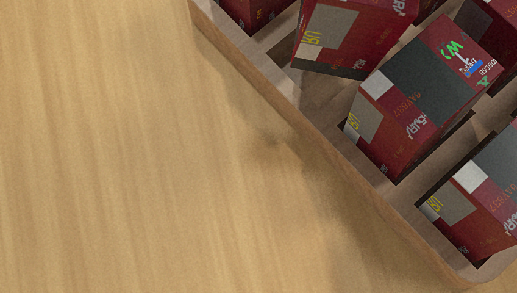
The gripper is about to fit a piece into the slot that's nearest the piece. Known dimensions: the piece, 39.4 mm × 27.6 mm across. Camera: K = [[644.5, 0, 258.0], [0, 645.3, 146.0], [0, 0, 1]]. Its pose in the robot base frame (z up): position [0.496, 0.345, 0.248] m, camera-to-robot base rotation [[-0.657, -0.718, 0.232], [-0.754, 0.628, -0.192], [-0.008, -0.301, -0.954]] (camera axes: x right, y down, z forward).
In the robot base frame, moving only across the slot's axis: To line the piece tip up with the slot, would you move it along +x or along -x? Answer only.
-x

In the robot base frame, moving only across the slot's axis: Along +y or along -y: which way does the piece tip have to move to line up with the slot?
-y

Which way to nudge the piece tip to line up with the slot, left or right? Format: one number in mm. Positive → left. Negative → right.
-1.1

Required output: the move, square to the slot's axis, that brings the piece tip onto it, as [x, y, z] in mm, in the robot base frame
[-0.6, -1.1, 0.0]

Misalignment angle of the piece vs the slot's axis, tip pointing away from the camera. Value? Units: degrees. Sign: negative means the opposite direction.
4.2

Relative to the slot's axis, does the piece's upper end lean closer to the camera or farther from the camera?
Closer

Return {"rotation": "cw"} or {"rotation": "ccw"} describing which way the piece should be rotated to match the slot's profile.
{"rotation": "cw"}

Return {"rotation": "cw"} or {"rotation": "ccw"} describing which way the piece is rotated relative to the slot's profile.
{"rotation": "ccw"}

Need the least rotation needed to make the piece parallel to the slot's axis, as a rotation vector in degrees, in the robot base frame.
[-1, 8, 0]

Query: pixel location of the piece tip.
[334, 25]

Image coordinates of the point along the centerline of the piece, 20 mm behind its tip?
[346, 2]

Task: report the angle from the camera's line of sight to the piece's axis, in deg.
25.3 degrees

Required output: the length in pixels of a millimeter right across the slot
2.5

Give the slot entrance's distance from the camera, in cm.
26.2 cm

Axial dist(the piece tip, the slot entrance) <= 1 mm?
No

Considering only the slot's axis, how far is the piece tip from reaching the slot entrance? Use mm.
18.6 mm

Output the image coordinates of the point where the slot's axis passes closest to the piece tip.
[337, 24]

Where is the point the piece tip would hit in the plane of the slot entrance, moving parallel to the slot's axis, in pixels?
[329, 47]
